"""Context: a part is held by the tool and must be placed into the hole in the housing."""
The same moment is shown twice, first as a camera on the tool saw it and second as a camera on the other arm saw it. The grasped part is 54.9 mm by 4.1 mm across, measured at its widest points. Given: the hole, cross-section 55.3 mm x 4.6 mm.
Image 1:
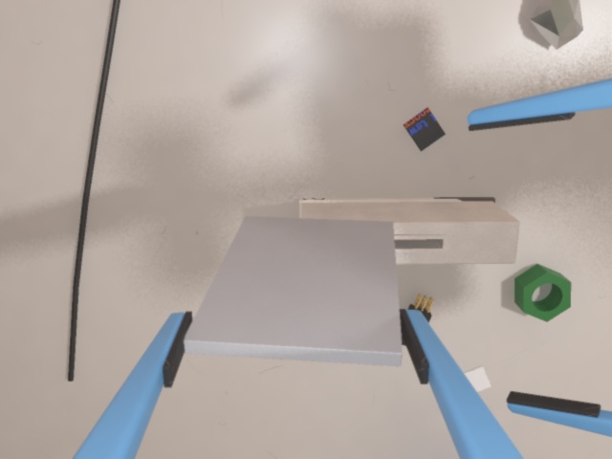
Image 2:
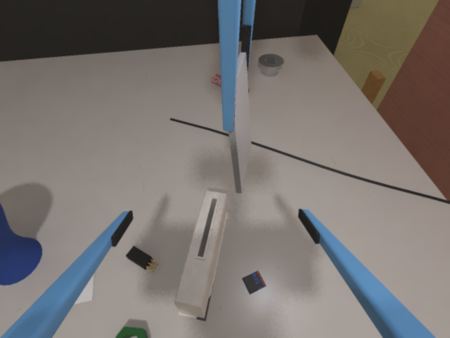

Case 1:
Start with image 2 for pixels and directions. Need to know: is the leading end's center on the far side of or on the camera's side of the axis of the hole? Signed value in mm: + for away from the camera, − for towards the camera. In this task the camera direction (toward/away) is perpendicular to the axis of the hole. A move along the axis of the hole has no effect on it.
+27.5
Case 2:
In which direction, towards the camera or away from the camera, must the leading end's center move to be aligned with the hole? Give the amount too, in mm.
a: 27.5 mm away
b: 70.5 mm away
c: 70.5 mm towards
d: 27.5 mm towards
d
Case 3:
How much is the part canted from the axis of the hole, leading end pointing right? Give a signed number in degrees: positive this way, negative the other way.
+7
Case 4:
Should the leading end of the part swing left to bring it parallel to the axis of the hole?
yes
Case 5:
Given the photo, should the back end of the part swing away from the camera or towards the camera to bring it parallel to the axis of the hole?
towards
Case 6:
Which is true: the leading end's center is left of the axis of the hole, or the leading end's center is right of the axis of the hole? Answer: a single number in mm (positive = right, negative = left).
+29.2
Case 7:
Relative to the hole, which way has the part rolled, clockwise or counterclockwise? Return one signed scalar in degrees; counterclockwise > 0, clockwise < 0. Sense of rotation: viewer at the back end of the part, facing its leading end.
0
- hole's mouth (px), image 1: [383, 244]
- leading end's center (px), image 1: [318, 223]
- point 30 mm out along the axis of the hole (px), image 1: [394, 267]
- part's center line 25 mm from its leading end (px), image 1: [311, 255]
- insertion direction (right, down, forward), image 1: [-0.02, -0.29, 0.96]
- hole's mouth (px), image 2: [208, 225]
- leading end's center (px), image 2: [244, 167]
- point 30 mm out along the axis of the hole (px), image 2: [206, 207]
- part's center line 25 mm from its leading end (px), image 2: [242, 141]
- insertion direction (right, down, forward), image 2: [0.01, 0.61, 0.79]
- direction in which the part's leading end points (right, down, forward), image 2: [0.12, 0.72, 0.68]
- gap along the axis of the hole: 46.4 mm
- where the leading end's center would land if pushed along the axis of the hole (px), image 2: [241, 198]
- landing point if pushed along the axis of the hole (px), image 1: [314, 194]
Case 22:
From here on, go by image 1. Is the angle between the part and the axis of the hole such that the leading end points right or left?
right
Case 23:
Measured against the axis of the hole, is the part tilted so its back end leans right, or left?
left
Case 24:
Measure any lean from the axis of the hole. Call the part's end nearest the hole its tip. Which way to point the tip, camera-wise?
Away from the camera.
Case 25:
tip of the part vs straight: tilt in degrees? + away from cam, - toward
-6°
